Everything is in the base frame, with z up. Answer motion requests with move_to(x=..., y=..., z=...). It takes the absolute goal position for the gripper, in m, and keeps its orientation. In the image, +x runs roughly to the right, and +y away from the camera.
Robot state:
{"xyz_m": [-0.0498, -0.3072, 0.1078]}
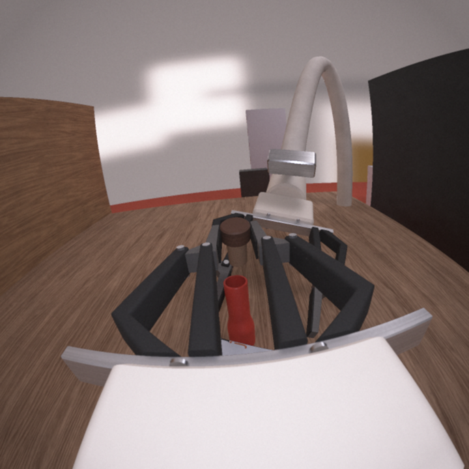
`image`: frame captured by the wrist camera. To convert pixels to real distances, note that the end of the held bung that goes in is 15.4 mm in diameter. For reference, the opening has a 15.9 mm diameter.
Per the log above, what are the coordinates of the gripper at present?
[-0.0498, -0.3072, 0.1078]
